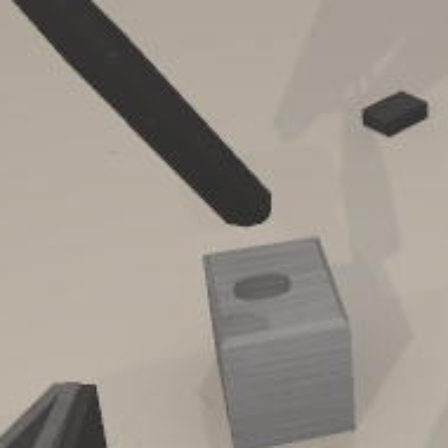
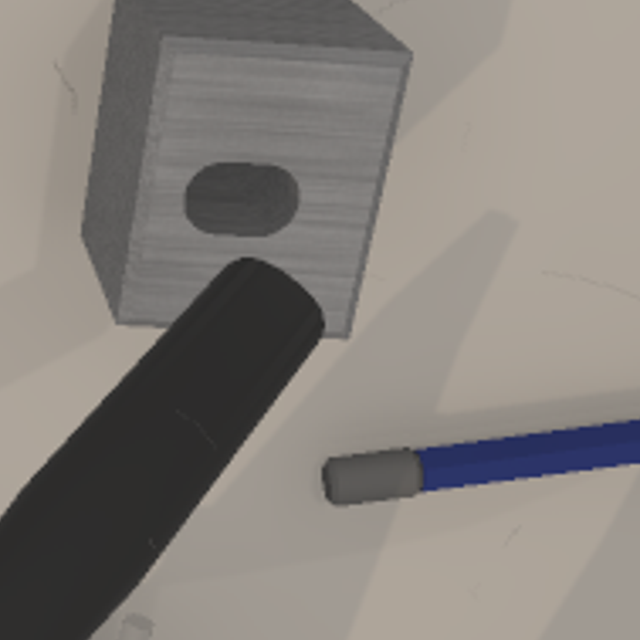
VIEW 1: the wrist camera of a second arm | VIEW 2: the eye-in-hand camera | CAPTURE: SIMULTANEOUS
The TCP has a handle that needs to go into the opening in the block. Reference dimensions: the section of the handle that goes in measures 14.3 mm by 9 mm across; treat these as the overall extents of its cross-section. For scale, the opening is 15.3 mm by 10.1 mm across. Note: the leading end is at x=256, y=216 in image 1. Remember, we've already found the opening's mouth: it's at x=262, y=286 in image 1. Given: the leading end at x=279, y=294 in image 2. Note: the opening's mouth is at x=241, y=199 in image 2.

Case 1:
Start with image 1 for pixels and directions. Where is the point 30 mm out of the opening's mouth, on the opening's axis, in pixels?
x=252, y=189

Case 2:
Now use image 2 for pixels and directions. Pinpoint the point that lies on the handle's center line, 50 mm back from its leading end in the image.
x=123, y=483

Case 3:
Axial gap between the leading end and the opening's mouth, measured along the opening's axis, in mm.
24.1 mm

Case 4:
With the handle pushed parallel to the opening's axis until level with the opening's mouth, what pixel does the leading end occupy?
x=236, y=225

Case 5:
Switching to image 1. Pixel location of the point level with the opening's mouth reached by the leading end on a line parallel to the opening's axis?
x=264, y=294

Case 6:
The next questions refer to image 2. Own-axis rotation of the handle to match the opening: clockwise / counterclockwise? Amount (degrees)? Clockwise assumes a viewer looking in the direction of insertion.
counterclockwise, 26.0 degrees

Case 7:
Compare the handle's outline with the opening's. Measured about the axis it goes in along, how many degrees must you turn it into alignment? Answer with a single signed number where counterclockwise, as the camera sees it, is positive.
+26.0 degrees

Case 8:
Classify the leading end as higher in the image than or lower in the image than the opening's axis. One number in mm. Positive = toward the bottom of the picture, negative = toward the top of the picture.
3.5

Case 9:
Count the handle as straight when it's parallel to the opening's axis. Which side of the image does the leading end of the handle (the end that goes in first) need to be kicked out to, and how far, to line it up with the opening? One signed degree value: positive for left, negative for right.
30.6°

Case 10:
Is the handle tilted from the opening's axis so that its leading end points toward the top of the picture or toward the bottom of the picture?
up

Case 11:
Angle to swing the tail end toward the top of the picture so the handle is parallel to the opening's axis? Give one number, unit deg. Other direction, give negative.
3.2

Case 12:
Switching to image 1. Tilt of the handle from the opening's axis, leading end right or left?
right

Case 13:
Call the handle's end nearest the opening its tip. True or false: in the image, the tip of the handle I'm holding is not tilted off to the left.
True

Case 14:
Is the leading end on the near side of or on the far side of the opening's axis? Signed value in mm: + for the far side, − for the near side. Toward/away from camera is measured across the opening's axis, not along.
-3.5

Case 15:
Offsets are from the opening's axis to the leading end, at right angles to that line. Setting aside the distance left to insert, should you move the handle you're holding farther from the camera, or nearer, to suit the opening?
Farther

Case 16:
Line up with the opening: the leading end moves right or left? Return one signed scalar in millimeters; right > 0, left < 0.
-0.3
